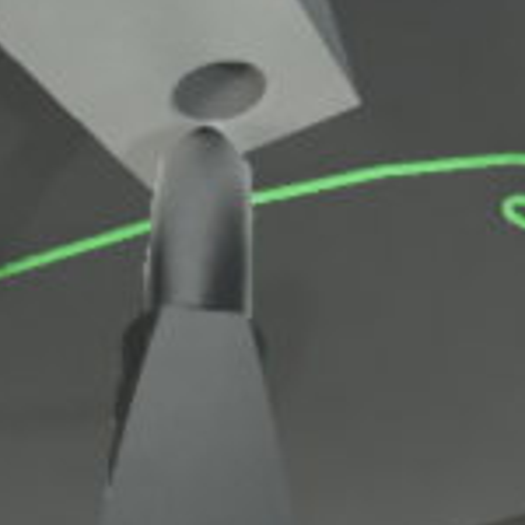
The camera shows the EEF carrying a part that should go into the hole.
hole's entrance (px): (220, 96)
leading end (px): (206, 141)
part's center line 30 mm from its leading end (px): (197, 292)
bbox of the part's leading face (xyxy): [187, 126, 225, 155]
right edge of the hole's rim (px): (267, 86)
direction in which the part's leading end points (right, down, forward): [-0.02, -0.70, 0.72]
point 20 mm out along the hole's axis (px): (245, 206)
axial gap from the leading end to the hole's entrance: 7.1 mm
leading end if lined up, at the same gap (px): (229, 133)
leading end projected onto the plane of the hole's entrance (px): (198, 103)
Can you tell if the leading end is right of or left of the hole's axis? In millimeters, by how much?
left, 3.5 mm
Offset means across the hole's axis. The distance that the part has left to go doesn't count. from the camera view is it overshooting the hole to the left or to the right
to the left
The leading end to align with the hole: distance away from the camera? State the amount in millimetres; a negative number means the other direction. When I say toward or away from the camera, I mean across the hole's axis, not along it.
-0.6
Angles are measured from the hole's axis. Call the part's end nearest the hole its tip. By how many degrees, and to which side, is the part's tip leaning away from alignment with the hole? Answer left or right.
9 degrees, right
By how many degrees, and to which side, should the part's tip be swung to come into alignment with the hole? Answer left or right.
9 degrees, left
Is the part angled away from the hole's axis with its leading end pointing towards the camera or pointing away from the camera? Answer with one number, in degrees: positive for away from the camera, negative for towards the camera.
16
